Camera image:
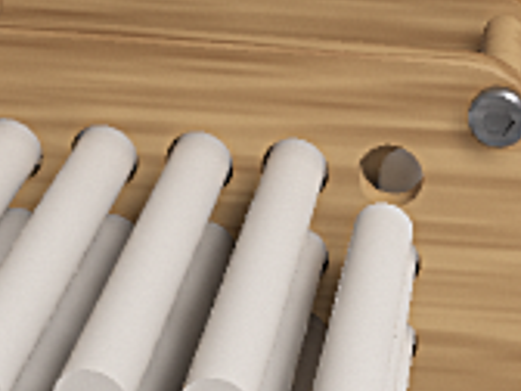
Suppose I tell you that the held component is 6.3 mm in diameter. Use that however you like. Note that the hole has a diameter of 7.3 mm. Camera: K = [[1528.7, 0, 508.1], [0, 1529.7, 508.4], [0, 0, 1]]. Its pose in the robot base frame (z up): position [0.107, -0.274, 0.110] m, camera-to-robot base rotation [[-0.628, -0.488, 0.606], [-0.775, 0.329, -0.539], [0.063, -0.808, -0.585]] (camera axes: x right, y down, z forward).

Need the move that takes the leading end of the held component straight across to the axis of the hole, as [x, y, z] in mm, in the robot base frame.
[0.1, 0.1, 1.8]
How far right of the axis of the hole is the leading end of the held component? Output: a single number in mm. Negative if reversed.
0
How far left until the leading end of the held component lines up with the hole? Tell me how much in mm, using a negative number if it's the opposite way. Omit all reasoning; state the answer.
0
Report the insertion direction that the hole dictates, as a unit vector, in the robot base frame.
[0.76, -0.65, 0.00]
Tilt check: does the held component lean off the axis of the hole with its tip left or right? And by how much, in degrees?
0 degrees
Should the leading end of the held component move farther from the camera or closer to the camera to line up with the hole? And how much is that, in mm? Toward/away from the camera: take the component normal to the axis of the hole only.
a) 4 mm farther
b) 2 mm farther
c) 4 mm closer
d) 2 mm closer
d
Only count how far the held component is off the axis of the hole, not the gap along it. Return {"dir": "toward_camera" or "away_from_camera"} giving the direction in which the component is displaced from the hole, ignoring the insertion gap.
{"dir": "away_from_camera"}
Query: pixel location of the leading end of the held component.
[383, 230]
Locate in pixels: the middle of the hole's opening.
[390, 176]
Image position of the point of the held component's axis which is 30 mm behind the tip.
[350, 383]
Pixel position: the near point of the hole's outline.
[396, 145]
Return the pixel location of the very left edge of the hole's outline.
[357, 169]
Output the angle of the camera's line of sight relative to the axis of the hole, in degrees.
24 degrees
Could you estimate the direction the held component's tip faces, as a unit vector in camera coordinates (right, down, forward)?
[0.03, -0.60, 0.80]
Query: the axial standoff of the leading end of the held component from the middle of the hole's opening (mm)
10 mm
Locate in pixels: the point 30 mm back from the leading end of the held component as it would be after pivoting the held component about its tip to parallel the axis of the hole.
[354, 377]
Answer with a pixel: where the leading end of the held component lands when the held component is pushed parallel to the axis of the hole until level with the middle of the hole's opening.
[391, 191]
